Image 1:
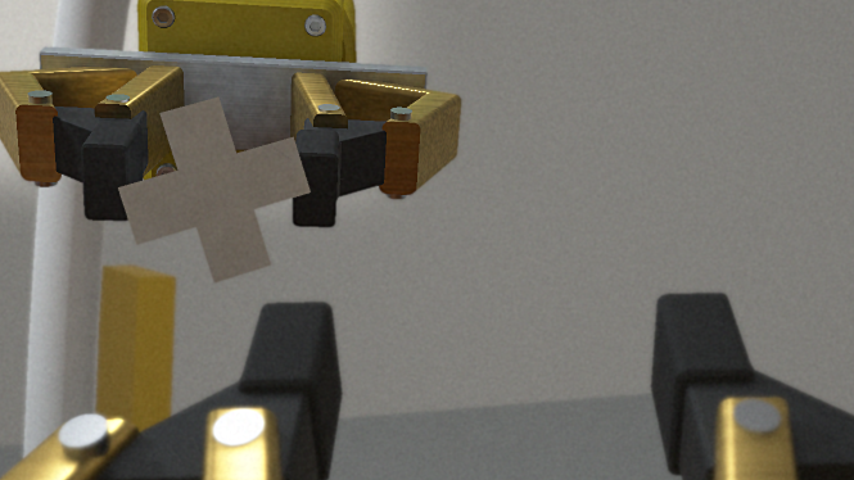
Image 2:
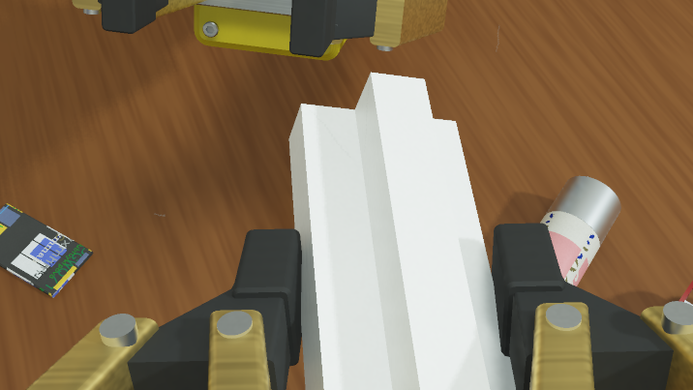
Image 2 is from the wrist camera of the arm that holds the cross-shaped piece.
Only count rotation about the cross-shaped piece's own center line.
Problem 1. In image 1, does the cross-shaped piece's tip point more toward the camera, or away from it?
Toward
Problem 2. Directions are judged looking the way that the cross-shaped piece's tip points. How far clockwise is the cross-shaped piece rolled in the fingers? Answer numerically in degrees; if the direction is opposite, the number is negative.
19
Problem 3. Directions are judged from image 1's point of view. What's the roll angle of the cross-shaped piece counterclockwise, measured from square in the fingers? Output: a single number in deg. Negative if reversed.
19
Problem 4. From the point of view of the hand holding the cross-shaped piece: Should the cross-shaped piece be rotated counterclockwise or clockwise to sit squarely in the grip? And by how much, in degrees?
Counterclockwise, 19°
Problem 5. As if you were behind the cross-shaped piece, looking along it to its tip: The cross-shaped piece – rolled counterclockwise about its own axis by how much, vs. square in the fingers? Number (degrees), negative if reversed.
-19
